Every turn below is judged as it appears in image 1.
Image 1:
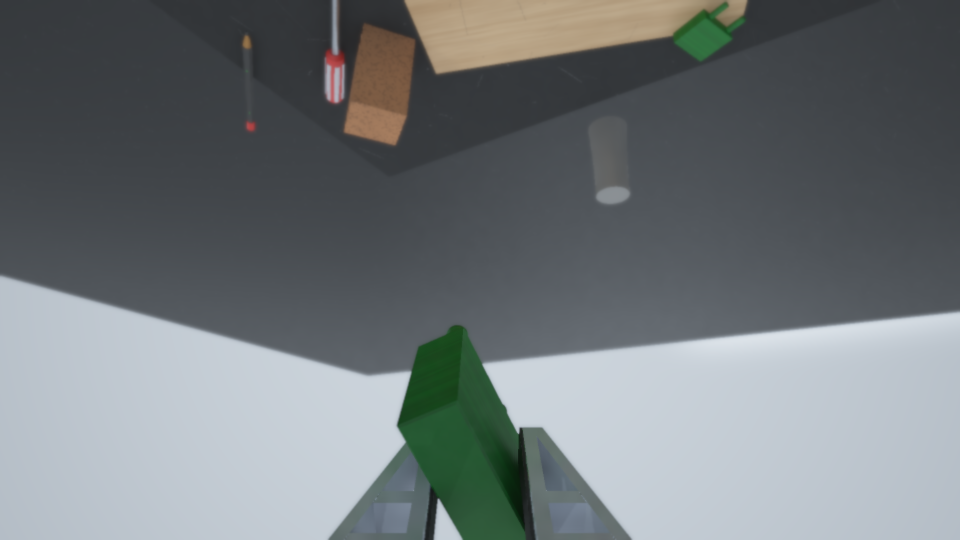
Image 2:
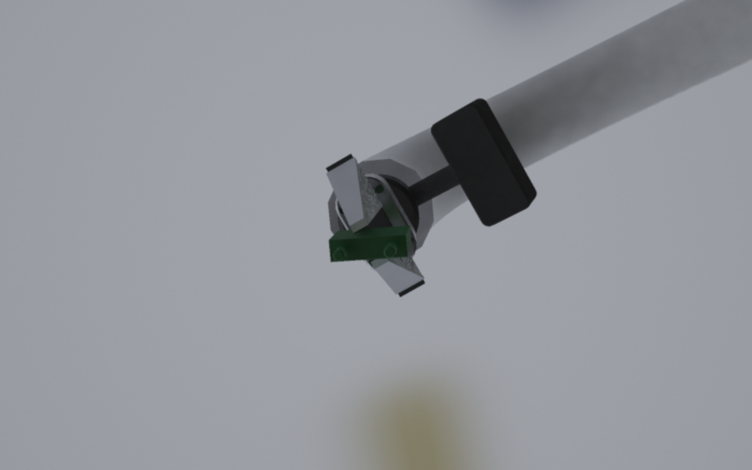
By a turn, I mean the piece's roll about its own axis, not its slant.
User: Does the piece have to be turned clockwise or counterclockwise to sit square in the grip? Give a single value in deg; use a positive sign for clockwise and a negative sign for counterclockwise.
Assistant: +25

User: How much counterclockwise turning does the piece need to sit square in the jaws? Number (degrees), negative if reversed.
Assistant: -25
